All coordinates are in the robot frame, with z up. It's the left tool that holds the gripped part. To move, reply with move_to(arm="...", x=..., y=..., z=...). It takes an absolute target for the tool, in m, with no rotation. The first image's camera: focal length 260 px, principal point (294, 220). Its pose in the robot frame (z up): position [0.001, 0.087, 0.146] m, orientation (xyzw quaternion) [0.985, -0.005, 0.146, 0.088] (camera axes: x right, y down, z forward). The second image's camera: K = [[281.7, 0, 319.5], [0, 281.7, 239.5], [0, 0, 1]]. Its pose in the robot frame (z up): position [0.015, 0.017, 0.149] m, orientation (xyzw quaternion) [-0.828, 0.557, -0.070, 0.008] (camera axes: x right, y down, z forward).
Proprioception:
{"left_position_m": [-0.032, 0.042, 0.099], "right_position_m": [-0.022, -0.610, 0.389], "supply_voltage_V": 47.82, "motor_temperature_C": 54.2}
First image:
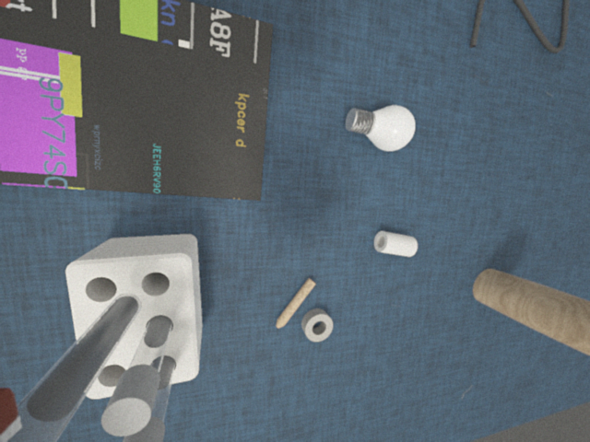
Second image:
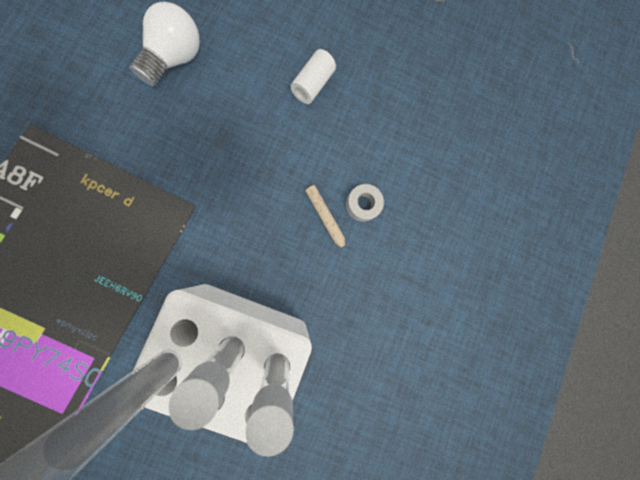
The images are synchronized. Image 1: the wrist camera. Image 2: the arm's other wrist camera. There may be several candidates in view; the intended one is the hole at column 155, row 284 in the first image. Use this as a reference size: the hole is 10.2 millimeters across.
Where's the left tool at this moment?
[-0.032, 0.042, 0.099]
